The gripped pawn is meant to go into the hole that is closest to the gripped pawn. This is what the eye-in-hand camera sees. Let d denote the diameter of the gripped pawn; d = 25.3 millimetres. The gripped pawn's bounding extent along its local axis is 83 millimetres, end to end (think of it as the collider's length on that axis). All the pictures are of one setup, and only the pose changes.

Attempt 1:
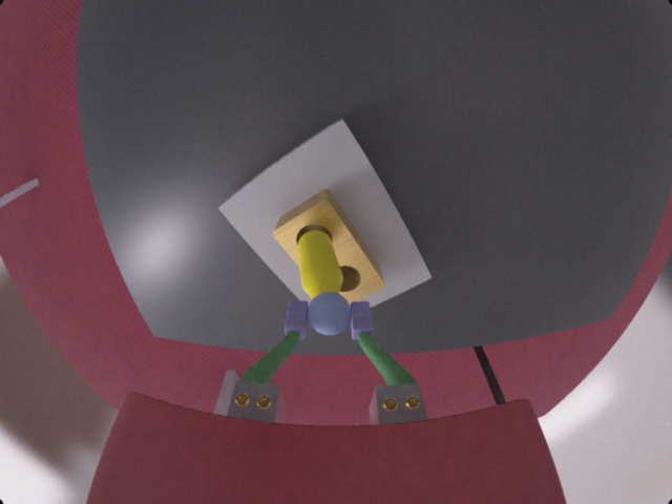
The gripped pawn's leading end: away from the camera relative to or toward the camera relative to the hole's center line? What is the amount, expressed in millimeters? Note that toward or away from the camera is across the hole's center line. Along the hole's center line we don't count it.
1.8 mm away
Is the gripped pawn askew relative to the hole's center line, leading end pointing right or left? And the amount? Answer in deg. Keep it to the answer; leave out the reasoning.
9° left
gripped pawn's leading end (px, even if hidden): [314, 245]
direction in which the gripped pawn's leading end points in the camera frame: [-0.17, -0.51, 0.85]
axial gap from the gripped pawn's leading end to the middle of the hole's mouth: 3.9 mm

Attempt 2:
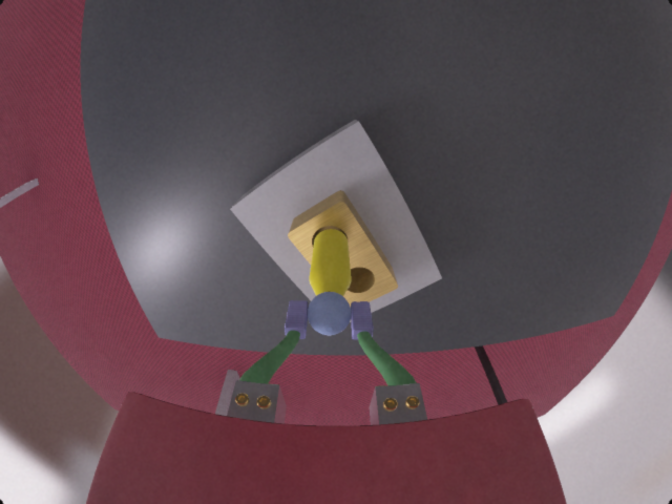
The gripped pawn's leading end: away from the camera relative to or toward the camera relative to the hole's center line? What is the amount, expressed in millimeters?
0.0 mm
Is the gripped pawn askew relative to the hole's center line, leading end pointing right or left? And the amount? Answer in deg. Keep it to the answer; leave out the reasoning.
0°
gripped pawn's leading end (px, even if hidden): [331, 244]
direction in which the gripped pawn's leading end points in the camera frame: [0.00, -0.52, 0.85]
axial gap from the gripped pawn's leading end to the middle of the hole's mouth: 2.5 mm

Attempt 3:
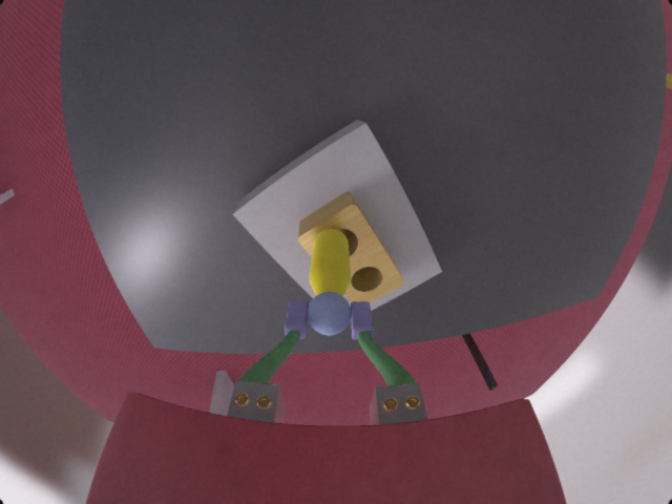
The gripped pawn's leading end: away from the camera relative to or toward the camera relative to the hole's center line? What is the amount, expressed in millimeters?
3.0 mm toward
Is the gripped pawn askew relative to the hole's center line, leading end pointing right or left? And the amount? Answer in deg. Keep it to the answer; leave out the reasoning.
5° right
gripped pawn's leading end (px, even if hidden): [331, 244]
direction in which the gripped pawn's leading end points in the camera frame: [0.00, -0.52, 0.85]
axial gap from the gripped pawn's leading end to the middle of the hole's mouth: 1.9 mm

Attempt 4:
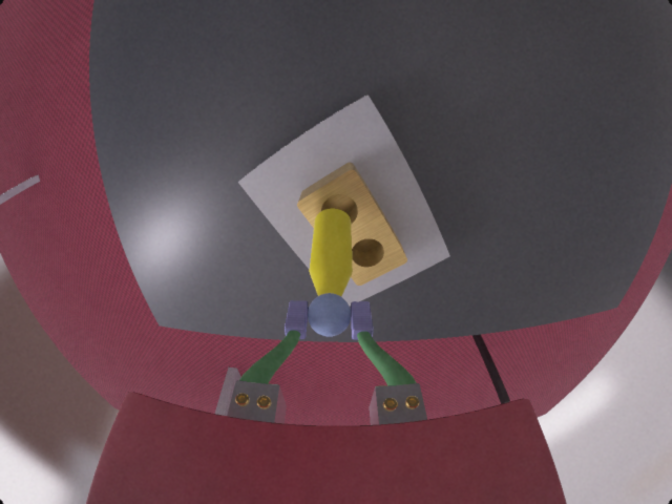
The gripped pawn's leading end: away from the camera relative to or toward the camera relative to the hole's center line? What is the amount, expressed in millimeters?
1.8 mm away
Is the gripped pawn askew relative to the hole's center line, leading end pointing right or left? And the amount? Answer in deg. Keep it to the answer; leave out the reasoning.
1° right
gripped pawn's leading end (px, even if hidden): [332, 222]
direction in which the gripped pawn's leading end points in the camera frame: [0.02, -0.74, 0.67]
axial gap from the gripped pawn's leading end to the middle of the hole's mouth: 14.4 mm

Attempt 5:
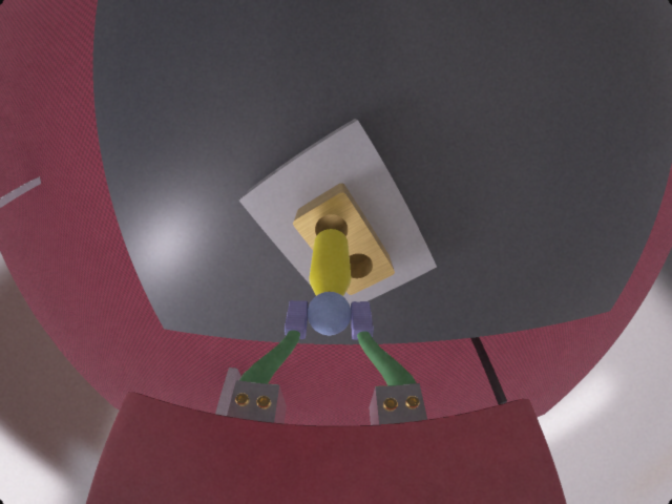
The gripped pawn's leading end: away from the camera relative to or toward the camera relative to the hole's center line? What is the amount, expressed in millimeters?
0.0 mm
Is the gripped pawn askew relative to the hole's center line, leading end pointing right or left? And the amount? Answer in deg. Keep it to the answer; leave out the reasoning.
0°
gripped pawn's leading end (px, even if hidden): [331, 244]
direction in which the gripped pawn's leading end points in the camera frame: [0.00, -0.52, 0.85]
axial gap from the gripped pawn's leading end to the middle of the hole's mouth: 23.3 mm

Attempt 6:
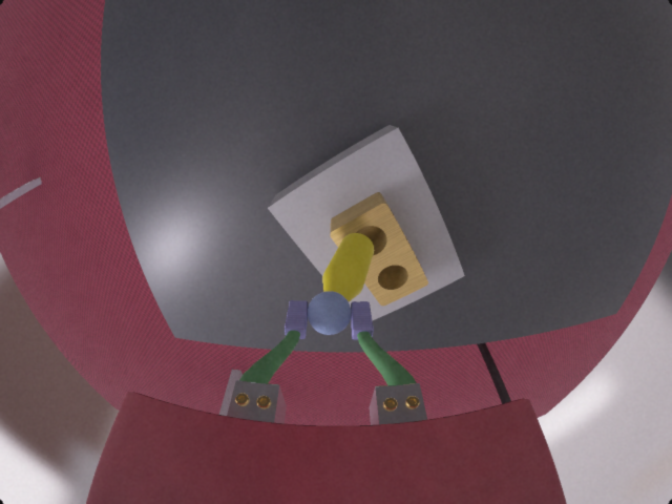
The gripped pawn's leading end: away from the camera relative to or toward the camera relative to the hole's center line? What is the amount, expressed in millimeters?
3.9 mm toward
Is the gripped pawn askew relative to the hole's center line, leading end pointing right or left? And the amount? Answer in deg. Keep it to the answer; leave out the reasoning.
15° right
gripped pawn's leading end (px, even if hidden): [357, 248]
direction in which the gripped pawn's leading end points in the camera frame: [0.27, -0.48, 0.84]
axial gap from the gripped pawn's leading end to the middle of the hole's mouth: 13.2 mm

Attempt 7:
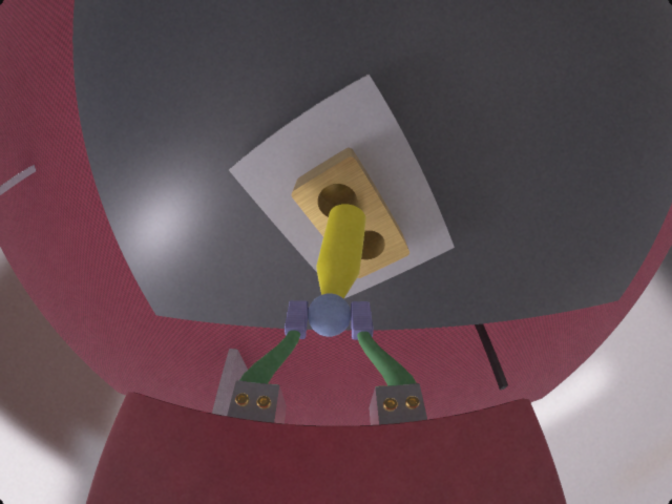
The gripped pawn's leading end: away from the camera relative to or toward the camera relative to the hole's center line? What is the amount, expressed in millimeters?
8.9 mm away
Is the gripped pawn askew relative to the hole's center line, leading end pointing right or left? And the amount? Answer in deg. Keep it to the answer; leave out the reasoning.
10° right
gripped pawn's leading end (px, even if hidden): [347, 217]
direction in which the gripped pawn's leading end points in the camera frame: [0.16, -0.79, 0.60]
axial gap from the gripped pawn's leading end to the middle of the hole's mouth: 6.6 mm

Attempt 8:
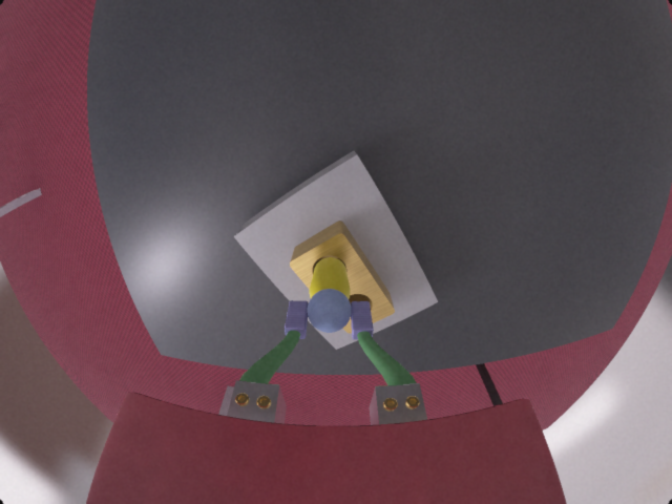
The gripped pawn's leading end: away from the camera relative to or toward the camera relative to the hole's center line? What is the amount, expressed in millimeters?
0.3 mm toward
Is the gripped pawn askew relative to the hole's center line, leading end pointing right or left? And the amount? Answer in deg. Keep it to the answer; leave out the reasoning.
0°
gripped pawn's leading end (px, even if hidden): [330, 273]
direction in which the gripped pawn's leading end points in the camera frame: [-0.01, -0.19, 0.98]
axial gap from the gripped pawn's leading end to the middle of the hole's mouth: 3.7 mm
